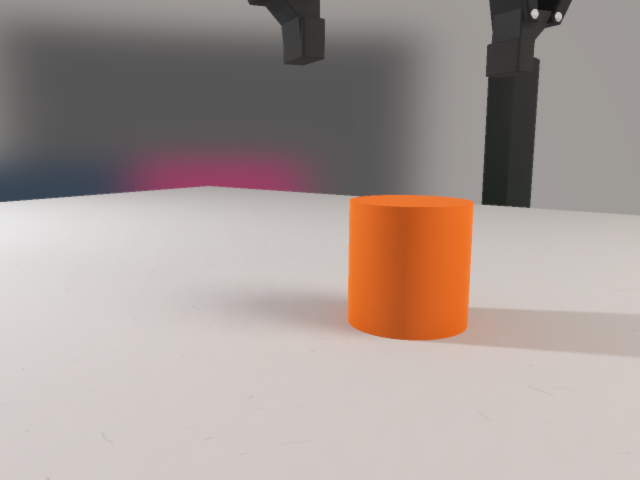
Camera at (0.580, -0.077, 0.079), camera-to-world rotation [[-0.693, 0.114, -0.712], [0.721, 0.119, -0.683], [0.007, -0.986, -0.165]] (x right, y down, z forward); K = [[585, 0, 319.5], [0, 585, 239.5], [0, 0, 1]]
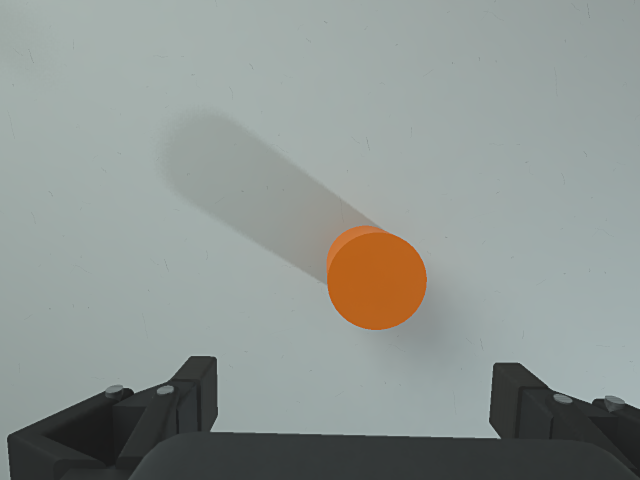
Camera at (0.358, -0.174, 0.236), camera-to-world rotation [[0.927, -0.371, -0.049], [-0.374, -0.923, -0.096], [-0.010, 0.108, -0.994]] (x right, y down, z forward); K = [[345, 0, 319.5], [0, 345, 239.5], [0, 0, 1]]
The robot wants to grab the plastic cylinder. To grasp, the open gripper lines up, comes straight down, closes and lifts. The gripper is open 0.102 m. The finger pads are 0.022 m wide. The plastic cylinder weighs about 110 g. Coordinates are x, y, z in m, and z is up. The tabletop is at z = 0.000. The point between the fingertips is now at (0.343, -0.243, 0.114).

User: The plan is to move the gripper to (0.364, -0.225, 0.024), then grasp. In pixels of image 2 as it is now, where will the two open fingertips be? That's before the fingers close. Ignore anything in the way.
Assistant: (280, 273) and (444, 276)

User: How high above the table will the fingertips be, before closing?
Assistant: 0.024 m

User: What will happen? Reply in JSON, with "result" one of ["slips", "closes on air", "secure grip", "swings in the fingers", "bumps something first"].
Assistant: {"result": "secure grip"}

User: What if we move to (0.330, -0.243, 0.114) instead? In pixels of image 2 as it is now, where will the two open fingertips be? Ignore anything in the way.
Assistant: (185, 400) and (458, 406)

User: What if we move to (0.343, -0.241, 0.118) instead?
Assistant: (212, 389) and (495, 395)

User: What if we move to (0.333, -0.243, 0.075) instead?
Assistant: (223, 351) and (432, 356)
